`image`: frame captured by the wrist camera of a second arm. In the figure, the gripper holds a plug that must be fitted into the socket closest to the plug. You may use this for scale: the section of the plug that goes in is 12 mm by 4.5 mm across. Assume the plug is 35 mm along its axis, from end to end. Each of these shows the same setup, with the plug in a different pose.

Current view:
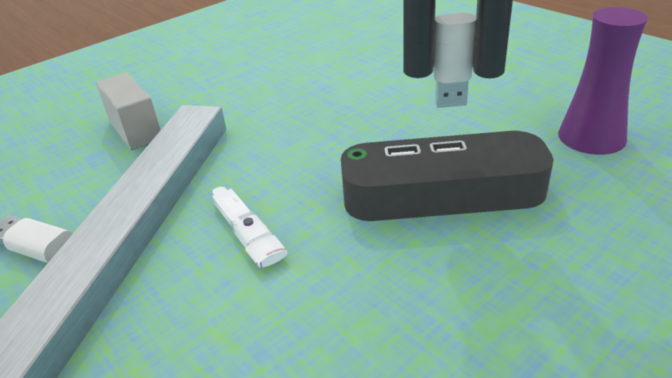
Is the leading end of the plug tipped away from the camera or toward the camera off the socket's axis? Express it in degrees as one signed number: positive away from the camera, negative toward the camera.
0

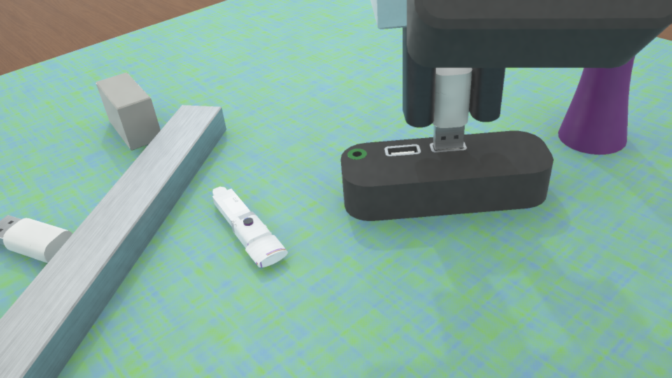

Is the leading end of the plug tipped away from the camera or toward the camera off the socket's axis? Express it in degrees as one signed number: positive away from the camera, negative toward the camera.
0
